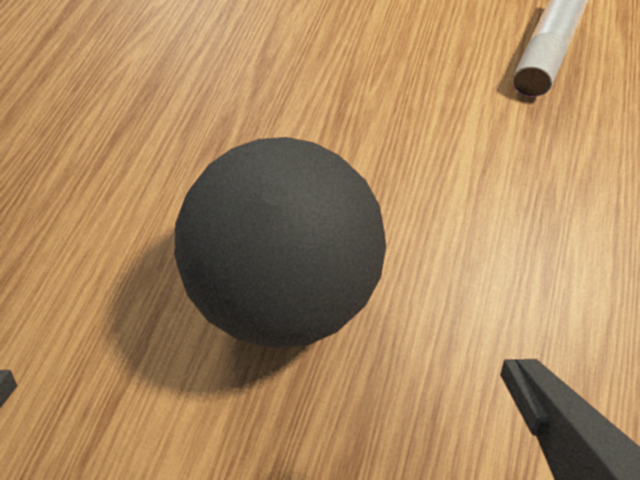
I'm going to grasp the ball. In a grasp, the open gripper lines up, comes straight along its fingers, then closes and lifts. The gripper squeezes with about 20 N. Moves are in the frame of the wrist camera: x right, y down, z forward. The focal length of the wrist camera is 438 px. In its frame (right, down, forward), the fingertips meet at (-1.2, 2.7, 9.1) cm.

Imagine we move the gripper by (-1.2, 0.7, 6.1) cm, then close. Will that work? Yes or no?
No

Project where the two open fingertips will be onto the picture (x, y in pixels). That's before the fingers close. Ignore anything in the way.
(104, 340) and (394, 334)

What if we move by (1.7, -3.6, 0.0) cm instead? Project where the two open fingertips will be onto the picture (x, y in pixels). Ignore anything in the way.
(98, 199) and (581, 194)

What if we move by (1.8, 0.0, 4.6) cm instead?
(176, 330) and (497, 324)

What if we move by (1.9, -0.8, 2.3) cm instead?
(151, 316) and (538, 309)

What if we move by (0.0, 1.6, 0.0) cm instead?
(15, 456) and (500, 443)

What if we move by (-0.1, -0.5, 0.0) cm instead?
(8, 351) and (493, 341)
